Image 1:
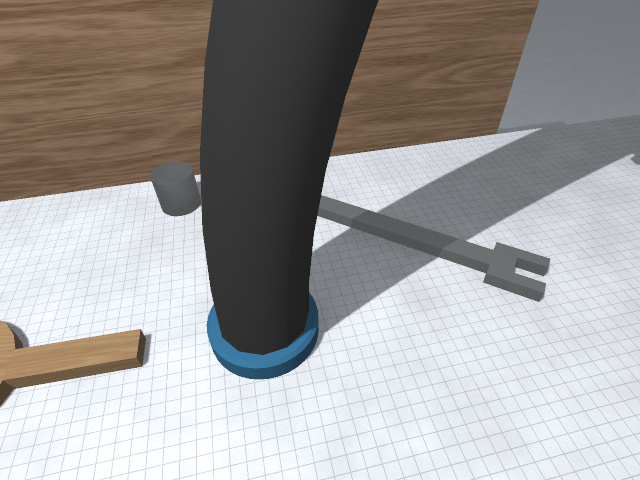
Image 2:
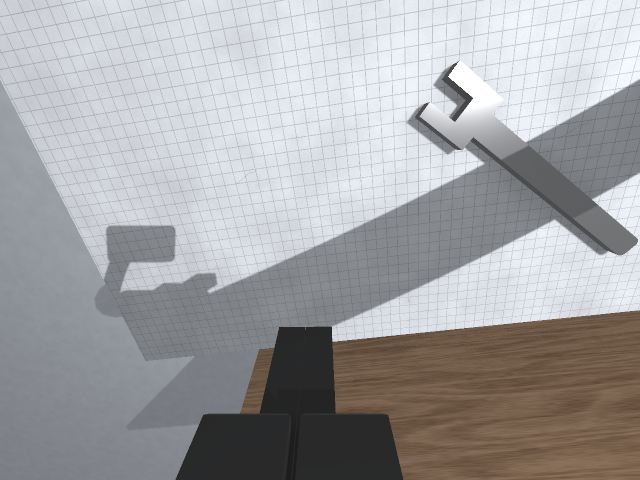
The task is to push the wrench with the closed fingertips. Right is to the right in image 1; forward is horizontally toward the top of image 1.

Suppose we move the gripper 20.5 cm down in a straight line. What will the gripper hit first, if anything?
The table
